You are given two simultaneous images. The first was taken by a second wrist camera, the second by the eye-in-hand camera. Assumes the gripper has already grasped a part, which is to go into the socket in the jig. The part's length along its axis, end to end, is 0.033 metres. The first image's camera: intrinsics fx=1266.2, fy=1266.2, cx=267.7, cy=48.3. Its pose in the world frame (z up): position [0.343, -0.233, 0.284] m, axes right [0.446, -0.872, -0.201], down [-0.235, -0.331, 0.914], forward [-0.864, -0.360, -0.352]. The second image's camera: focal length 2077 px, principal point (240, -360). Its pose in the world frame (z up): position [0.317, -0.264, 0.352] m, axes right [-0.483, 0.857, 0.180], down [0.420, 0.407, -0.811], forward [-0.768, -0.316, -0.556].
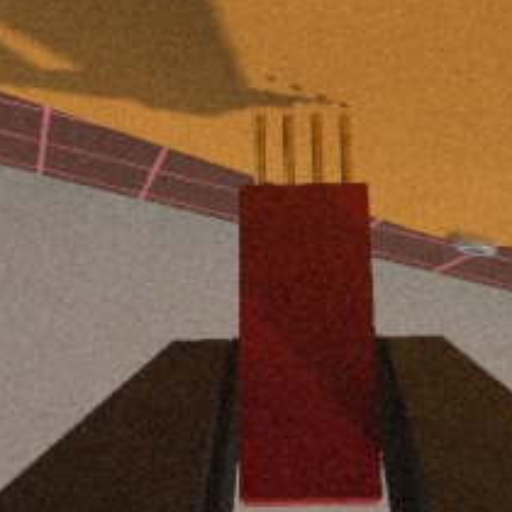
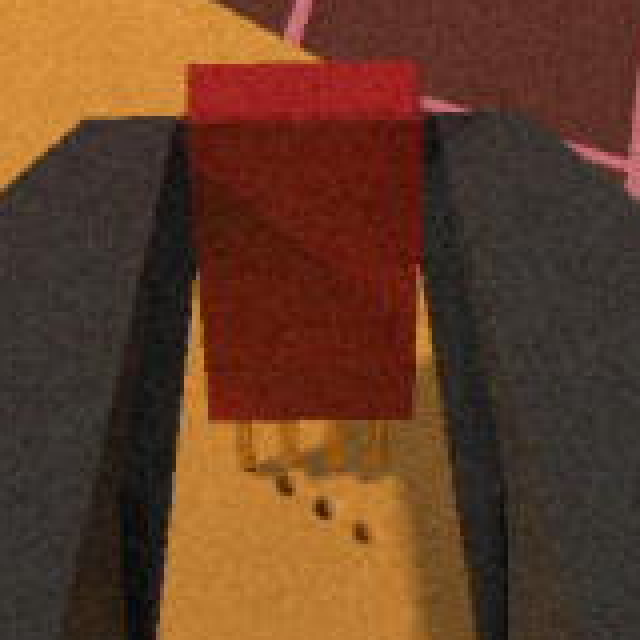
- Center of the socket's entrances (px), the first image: (305, 92)
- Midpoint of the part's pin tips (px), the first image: (302, 116)
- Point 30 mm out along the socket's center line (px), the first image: (235, 431)
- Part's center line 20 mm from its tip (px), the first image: (307, 337)
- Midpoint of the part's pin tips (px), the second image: (312, 461)
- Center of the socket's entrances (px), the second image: (307, 495)
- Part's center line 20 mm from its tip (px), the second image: (307, 253)
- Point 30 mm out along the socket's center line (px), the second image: (427, 142)
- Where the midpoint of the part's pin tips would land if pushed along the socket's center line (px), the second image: (305, 481)
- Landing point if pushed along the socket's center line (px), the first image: (306, 95)
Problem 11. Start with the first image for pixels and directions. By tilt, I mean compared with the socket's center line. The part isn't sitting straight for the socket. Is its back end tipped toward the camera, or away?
Toward
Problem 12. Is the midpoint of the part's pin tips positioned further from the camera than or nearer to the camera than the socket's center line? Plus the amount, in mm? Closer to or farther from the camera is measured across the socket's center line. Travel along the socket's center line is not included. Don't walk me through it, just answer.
0.8 mm further
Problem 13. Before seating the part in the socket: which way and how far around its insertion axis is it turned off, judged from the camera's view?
counterclockwise 29°
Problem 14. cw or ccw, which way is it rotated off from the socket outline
ccw
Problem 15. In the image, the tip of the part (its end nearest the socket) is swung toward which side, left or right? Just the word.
left
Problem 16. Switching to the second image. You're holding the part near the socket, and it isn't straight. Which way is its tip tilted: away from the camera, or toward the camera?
away
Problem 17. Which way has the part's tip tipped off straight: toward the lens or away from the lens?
Away from the lens, by 8°.
